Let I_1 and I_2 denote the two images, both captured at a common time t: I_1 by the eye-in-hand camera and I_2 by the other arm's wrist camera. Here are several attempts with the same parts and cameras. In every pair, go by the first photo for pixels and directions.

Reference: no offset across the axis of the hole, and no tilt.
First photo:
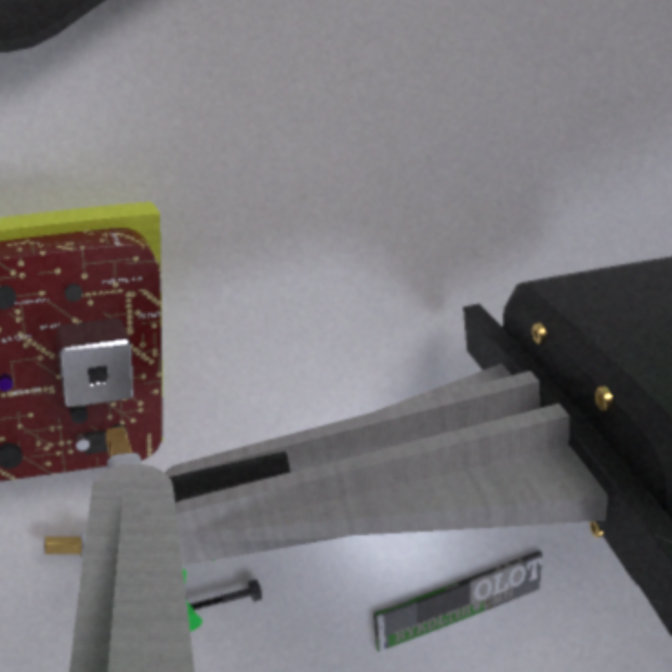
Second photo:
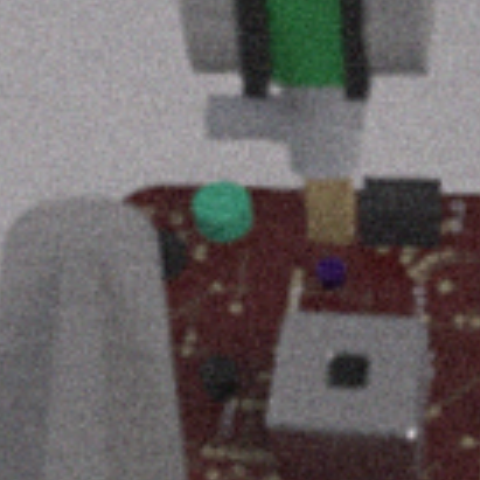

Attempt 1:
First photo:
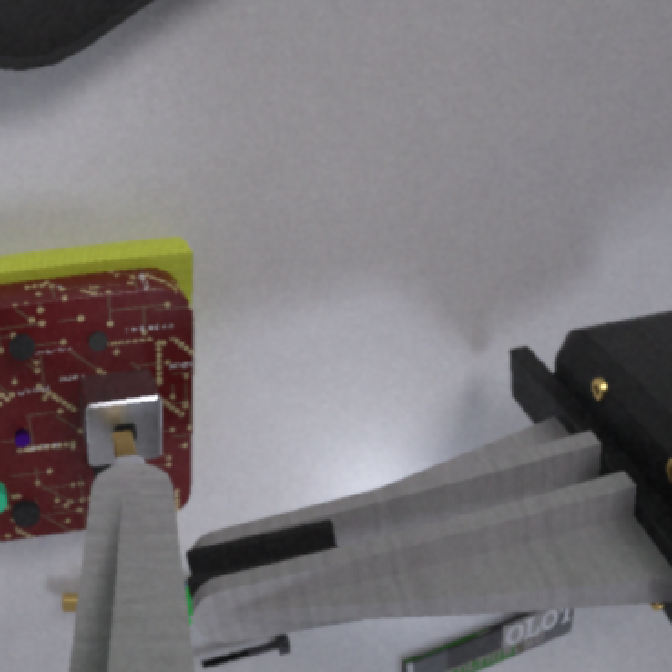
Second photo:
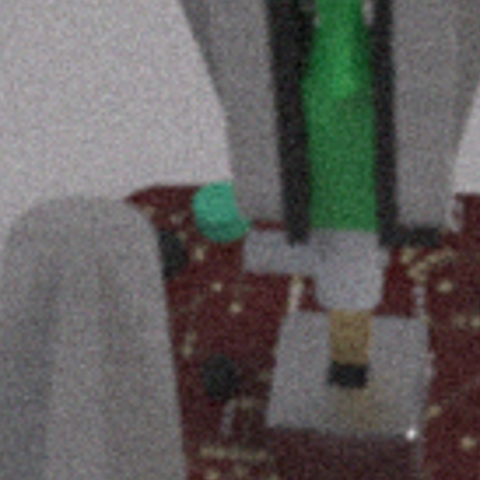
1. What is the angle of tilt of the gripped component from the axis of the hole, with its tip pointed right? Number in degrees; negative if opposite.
3
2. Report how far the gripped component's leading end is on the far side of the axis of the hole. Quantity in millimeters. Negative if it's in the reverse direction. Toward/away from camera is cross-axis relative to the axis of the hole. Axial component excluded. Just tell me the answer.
-0.6
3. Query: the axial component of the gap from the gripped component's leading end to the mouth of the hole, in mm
2.4 mm

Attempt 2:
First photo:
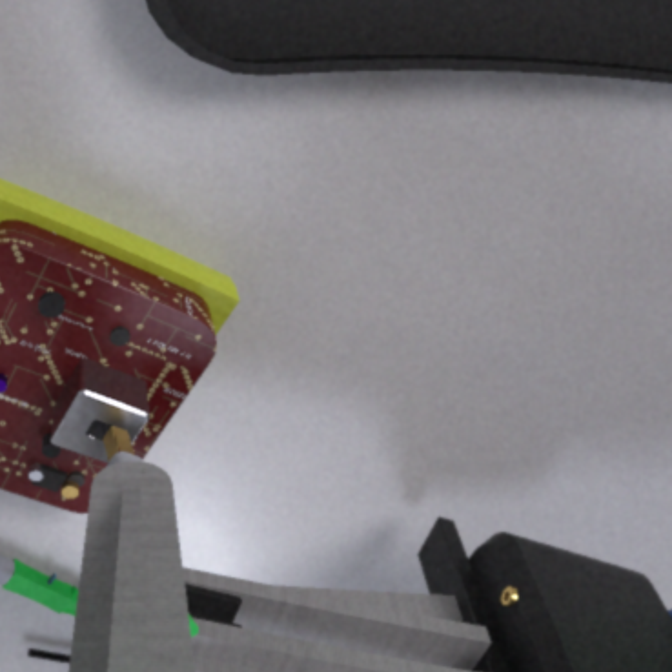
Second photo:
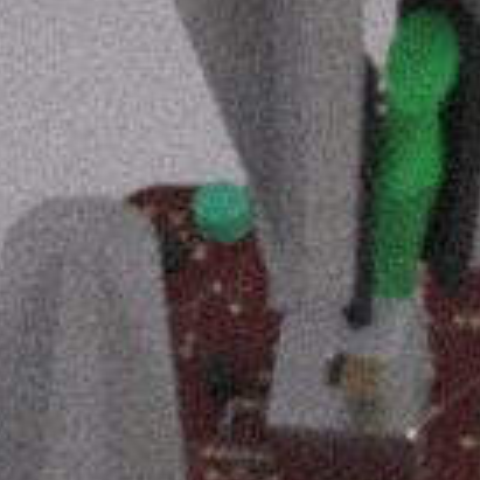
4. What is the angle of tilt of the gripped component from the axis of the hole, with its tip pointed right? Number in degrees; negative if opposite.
-8
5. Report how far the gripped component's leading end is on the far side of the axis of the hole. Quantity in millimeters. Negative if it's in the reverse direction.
-0.5
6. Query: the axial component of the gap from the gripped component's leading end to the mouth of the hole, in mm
2.3 mm

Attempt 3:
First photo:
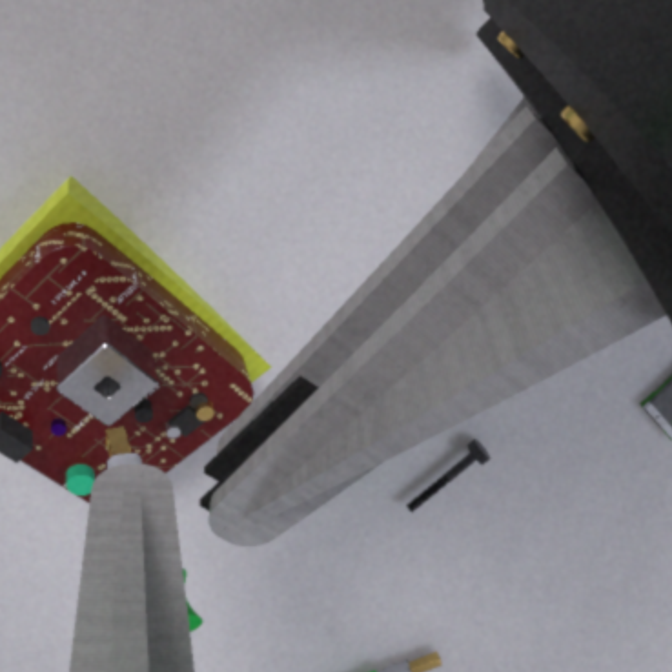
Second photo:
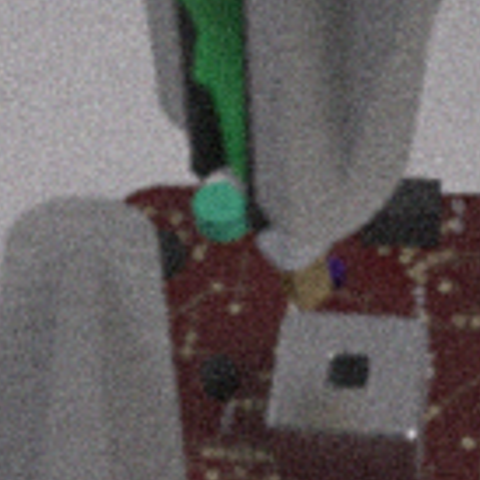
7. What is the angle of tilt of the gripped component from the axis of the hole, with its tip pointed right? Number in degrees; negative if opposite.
-7
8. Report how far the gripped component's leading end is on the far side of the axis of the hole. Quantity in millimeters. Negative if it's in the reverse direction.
4.7
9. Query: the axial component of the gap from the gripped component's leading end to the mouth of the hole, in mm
10.7 mm

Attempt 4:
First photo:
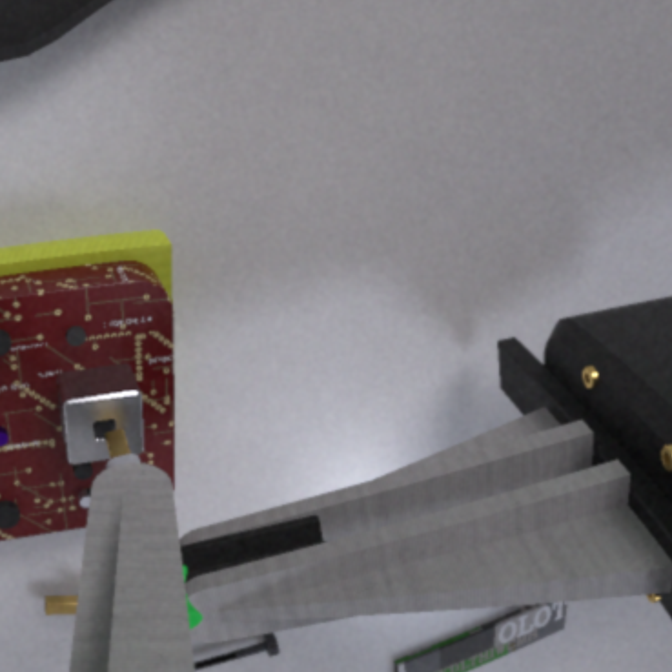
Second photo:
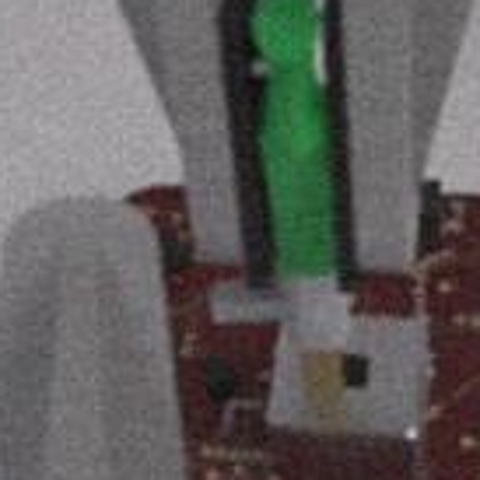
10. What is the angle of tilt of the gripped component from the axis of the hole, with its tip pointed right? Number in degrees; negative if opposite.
1
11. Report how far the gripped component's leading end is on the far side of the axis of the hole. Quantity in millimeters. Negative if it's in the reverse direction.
2.8
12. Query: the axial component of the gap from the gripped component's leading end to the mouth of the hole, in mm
0.2 mm

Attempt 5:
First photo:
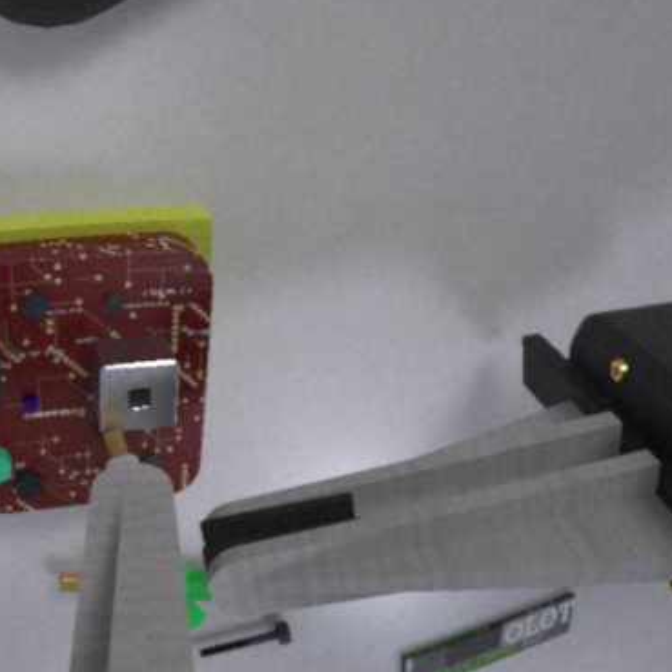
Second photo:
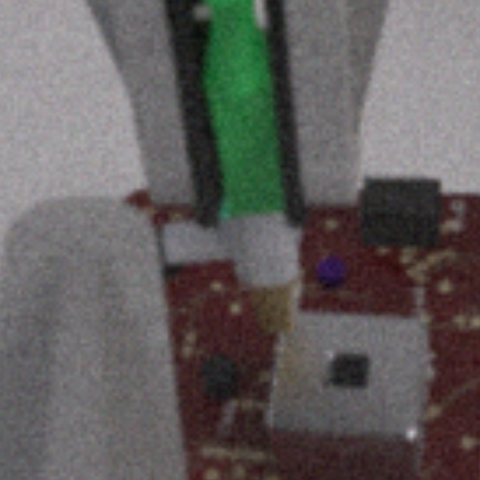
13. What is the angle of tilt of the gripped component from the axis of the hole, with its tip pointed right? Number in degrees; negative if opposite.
-1
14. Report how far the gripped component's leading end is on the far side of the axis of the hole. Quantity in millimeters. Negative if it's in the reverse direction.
7.0
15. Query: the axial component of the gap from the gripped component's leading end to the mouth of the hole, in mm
1.0 mm
